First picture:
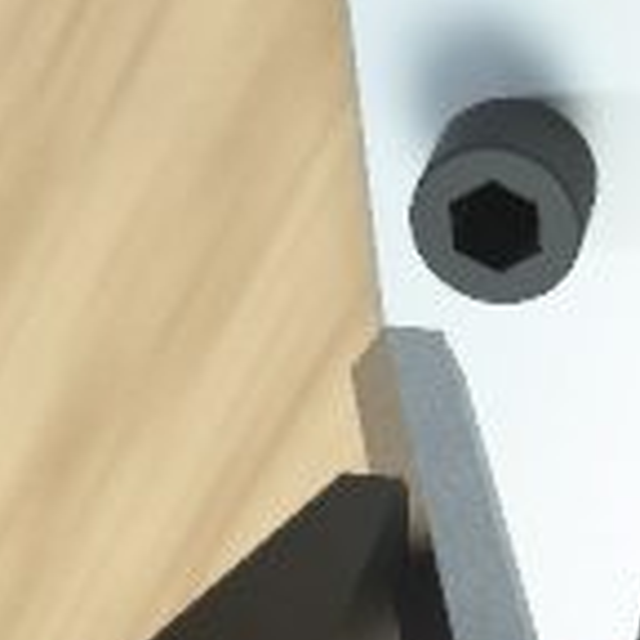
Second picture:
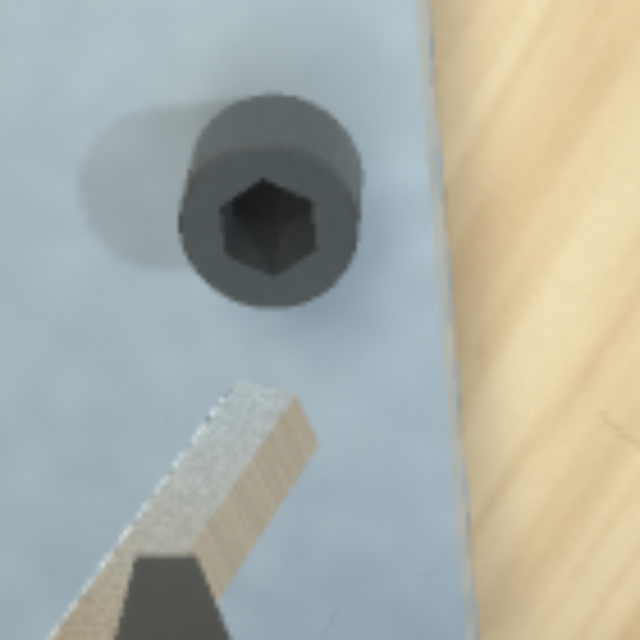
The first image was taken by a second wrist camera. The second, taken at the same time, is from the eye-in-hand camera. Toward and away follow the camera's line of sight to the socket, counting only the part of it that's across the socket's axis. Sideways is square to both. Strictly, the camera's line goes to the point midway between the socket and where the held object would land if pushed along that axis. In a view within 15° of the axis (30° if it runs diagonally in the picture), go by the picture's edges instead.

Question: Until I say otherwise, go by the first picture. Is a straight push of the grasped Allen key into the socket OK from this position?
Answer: No. Tilt the grasped Allen key's tail end 14 degrees to the left and 8 degrees further from the camera, pivoting on its tip. Twist it 19 degrees clockwise, as seen from its tail end. Shift the grasped Allen key 2.1 mm to the right and 1.4 mm further from the camera. Then push it straight in.
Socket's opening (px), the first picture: (495, 227)
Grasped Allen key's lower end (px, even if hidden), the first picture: (407, 370)
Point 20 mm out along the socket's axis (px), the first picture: (453, 334)
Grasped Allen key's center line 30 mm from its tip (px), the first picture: (454, 571)
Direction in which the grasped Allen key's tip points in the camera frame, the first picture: [-0.28, -0.47, 0.84]
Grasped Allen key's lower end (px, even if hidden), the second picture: (266, 426)
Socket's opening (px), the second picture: (268, 228)
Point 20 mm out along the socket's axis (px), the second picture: (252, 337)
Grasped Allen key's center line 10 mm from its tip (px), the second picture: (216, 499)
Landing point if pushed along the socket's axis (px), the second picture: (288, 252)
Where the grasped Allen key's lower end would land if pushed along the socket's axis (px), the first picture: (476, 203)
